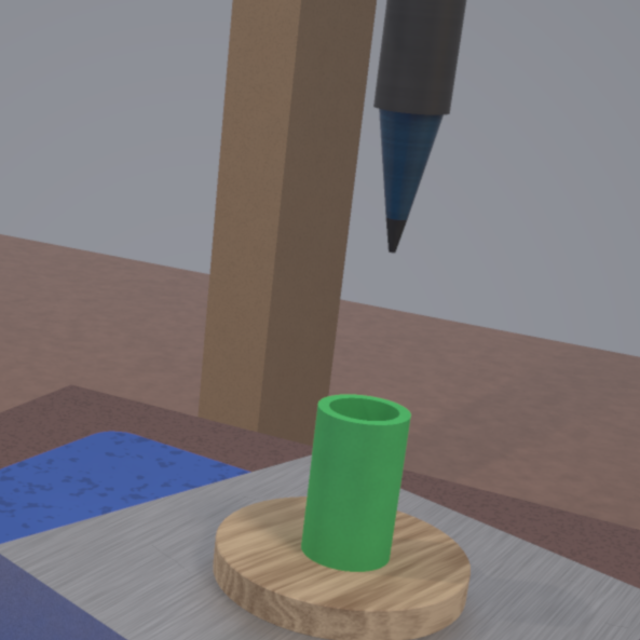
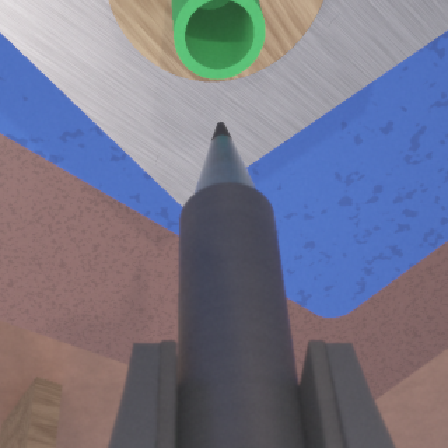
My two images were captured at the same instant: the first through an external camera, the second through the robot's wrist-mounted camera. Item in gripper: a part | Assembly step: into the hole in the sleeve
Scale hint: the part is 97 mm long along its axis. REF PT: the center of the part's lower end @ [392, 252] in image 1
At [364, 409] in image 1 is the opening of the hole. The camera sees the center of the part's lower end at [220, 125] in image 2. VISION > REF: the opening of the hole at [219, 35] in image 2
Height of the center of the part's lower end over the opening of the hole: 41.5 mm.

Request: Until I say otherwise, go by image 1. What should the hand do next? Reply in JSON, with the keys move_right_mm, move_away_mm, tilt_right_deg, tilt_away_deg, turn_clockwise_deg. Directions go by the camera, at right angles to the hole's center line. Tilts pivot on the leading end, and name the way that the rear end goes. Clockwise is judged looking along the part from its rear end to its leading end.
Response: {"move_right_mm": -1.6, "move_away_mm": 2.5, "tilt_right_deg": 0, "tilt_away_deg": 2, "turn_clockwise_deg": 0}

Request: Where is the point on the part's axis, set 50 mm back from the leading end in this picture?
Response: [421, 36]

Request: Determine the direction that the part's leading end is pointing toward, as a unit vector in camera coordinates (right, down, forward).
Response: [-0.08, 0.93, 0.36]

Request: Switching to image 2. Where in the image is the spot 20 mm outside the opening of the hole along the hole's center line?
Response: [225, 73]

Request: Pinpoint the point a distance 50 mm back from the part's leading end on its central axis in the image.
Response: [230, 283]

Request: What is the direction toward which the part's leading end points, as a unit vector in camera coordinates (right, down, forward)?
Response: [0.00, -0.75, 0.66]

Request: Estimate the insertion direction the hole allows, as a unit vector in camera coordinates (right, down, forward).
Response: [-0.04, -0.75, 0.66]

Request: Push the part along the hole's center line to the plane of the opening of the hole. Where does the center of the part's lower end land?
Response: [208, 39]

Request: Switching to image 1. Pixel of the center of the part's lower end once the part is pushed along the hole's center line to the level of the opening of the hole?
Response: [370, 412]
